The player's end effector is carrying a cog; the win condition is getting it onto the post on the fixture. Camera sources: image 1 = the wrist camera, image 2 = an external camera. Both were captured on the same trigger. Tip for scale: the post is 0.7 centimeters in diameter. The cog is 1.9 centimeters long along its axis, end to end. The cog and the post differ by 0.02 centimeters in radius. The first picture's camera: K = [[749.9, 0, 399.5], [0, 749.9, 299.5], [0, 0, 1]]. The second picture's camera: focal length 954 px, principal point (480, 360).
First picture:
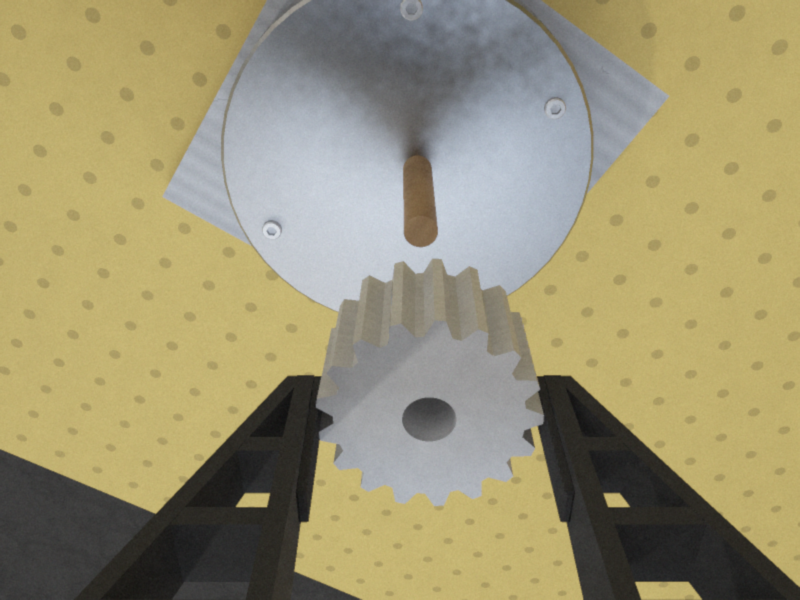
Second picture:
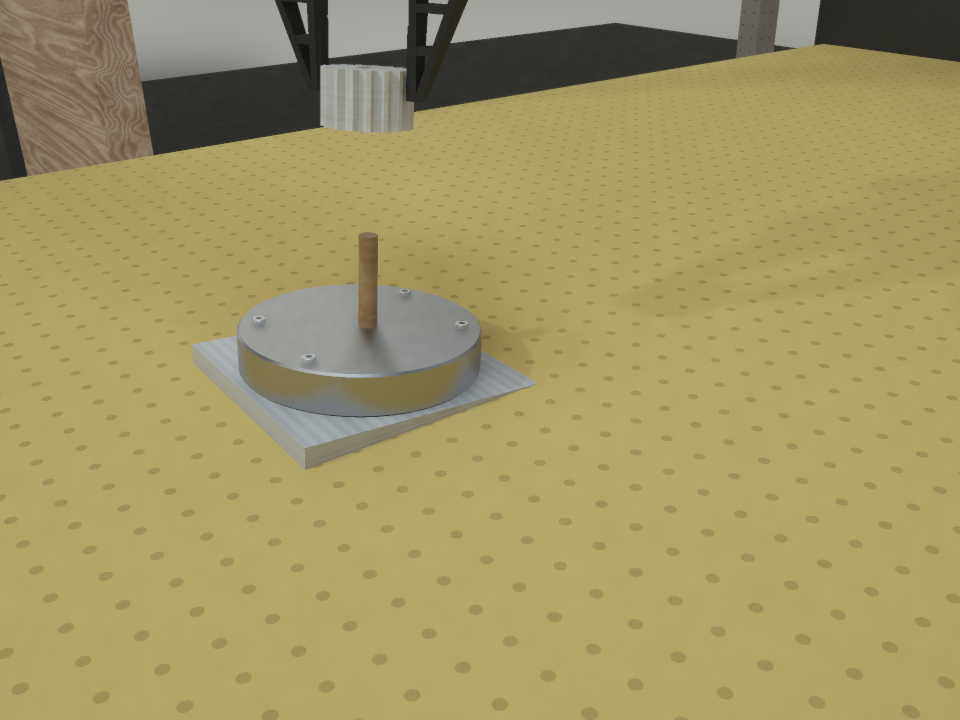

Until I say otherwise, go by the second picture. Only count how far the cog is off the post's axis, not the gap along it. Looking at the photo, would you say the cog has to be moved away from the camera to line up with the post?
Yes
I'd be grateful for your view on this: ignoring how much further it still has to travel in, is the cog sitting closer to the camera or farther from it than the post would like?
closer
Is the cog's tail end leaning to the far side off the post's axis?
yes
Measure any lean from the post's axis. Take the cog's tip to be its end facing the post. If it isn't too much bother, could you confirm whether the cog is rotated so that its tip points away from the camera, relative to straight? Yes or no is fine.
No
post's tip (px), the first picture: (420, 231)
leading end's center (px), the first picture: (427, 347)
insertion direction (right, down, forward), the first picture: [0.00, -0.52, 0.86]
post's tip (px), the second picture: (368, 235)
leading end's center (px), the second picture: (367, 126)
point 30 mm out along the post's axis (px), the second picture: (368, 150)
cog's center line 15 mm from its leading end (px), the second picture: (367, 80)
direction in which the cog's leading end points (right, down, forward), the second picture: [-0.06, 0.94, 0.35]
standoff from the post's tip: 38.4 mm
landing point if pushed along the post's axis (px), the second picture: (366, 236)
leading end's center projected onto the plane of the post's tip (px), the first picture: (421, 239)
